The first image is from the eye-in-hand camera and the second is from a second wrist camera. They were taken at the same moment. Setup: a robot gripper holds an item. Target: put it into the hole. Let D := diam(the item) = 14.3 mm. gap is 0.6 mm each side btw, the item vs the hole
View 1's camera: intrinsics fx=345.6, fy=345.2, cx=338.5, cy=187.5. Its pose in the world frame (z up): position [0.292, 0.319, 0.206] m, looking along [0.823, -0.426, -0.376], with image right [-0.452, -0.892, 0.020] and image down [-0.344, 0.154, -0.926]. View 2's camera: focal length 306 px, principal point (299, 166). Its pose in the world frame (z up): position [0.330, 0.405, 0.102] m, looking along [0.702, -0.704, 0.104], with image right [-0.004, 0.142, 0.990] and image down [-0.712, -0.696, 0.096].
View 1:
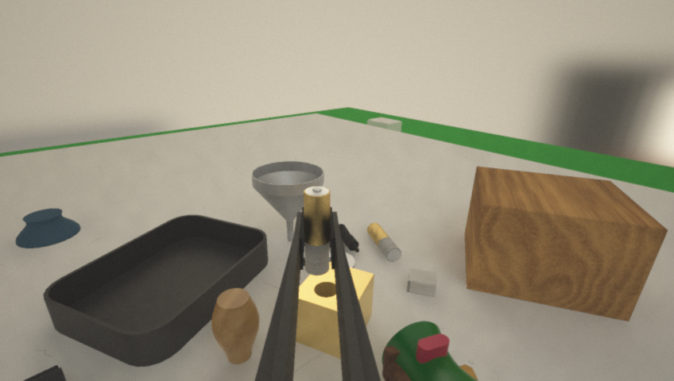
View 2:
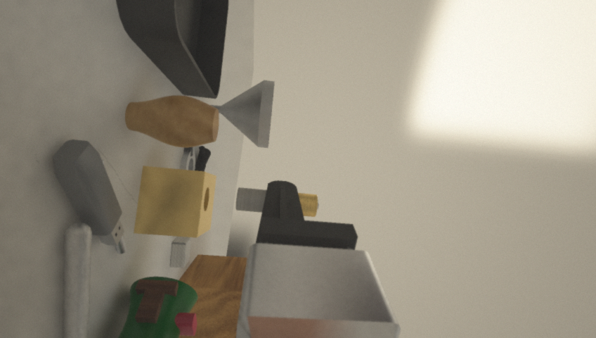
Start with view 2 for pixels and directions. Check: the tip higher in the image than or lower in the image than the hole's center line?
higher

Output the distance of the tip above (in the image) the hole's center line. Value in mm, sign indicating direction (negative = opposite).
+2

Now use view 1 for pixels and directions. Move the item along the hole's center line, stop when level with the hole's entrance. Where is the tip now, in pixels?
(317, 296)

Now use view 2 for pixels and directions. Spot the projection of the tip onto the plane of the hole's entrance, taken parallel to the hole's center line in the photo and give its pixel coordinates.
(204, 195)

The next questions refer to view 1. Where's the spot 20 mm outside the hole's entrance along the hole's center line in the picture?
(326, 262)

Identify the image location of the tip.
(317, 268)

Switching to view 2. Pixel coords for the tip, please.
(237, 198)

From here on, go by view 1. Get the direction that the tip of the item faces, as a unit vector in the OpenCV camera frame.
[-0.02, 0.92, 0.38]

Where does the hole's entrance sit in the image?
(326, 289)

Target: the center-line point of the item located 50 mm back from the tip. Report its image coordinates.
(317, 190)

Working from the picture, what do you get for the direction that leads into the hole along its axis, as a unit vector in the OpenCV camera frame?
[-0.02, 0.93, 0.38]

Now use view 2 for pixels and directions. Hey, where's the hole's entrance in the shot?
(206, 199)

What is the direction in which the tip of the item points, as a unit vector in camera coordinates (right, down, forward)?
[-0.99, -0.10, -0.10]

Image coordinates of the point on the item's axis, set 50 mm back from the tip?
(316, 205)

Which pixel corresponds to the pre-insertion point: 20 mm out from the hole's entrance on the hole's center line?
(238, 201)

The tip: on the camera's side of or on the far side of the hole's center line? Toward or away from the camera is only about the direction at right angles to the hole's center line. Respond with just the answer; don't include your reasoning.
camera's side

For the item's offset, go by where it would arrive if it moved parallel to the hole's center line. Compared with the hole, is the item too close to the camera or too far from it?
Too close

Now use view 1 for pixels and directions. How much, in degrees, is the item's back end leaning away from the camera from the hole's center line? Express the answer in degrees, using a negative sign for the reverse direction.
0
